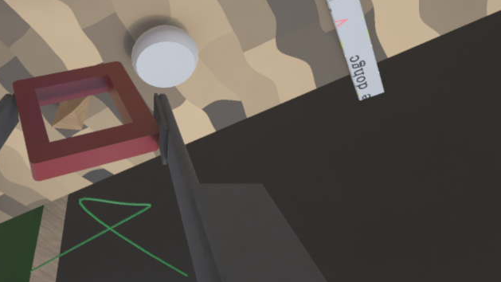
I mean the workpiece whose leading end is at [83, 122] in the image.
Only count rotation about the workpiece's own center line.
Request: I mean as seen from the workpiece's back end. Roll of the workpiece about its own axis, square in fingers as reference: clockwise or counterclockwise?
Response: counterclockwise
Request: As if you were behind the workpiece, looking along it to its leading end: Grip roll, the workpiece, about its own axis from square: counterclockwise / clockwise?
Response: counterclockwise
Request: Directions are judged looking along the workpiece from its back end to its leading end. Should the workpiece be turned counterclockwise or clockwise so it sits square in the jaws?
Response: clockwise
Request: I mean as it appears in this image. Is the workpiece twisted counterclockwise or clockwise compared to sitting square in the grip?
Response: counterclockwise
